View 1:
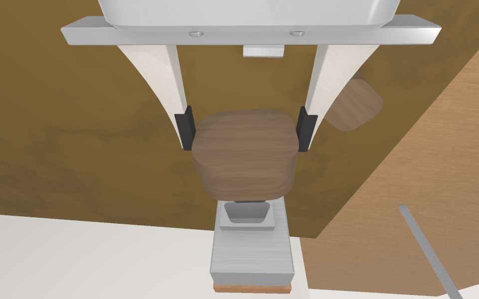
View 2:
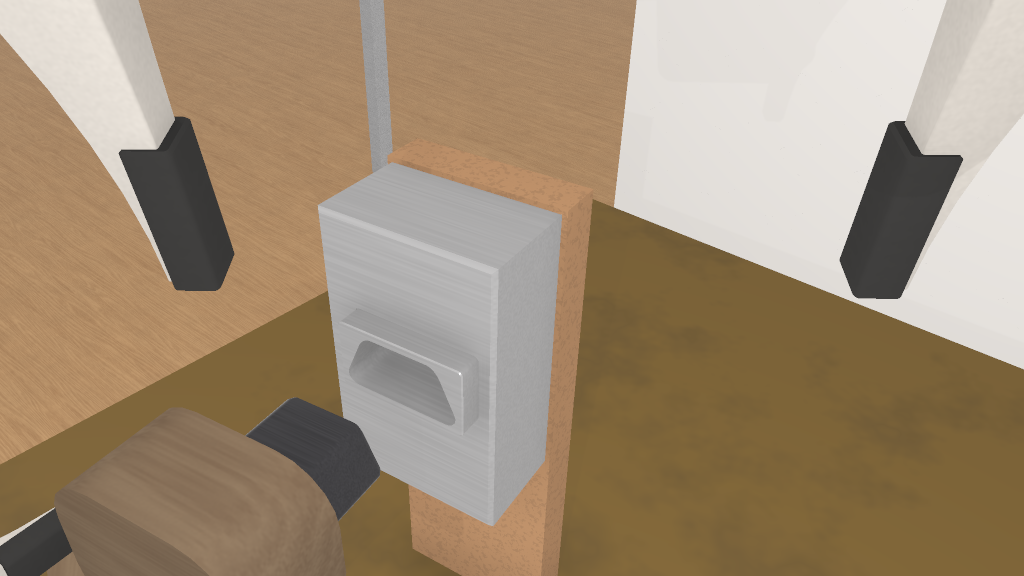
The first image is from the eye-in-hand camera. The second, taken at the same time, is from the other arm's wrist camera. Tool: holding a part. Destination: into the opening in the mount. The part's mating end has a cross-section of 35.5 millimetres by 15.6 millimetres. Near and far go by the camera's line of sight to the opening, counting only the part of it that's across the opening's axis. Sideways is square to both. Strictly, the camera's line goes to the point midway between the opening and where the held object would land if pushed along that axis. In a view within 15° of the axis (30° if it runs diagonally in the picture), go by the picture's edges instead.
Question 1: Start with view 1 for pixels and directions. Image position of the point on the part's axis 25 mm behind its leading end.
(247, 172)
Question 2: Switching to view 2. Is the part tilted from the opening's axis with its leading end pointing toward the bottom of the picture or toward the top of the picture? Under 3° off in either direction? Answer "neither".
neither
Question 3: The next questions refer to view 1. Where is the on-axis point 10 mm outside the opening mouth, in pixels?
(246, 205)
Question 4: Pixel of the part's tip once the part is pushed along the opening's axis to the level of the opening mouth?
(250, 212)
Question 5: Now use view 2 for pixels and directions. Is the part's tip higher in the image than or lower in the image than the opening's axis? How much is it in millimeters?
Higher, 2.5 mm
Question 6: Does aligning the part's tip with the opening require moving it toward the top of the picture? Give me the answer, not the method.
No
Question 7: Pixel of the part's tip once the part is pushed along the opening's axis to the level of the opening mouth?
(391, 374)
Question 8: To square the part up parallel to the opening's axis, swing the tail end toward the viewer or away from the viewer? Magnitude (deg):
Away, 1.4°
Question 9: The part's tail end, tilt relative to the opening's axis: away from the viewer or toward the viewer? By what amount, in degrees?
Toward, 1.4°
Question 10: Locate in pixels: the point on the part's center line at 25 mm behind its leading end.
(262, 492)
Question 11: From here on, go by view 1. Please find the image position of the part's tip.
(249, 193)
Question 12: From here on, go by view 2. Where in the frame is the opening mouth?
(399, 379)
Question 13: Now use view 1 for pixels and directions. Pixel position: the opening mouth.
(246, 212)
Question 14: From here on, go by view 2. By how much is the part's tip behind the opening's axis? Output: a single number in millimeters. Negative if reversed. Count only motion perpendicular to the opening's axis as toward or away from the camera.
1.3
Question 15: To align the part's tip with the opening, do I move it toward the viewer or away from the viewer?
Toward
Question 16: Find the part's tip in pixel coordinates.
(328, 430)
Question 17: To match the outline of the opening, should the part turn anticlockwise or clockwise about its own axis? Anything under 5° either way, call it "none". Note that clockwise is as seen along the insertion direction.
none
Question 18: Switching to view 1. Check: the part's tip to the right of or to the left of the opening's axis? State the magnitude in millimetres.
Right, 2.7 mm
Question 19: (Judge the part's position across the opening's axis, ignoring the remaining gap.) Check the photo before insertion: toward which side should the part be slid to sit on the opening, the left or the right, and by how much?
The left, 2.7 mm
